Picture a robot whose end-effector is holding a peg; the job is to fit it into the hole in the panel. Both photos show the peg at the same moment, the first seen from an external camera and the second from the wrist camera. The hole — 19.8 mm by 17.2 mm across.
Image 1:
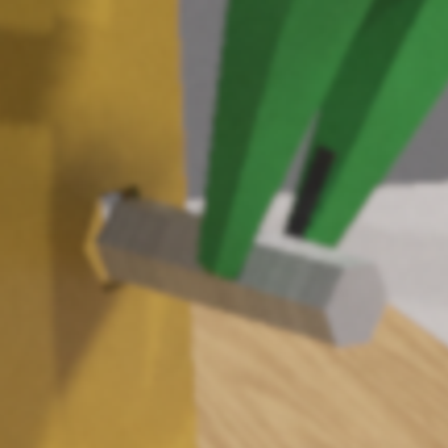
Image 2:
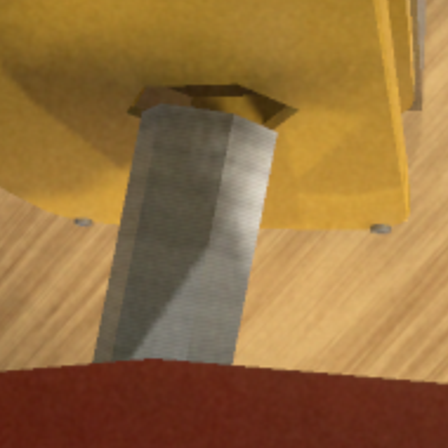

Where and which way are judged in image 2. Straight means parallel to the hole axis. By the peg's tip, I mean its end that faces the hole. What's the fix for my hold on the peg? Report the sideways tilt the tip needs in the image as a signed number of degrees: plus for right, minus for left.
-6.8°
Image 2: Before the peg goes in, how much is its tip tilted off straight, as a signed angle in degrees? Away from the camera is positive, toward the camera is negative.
-6.7°
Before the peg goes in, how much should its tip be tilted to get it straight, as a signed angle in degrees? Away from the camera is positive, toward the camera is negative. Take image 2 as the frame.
+6.7°
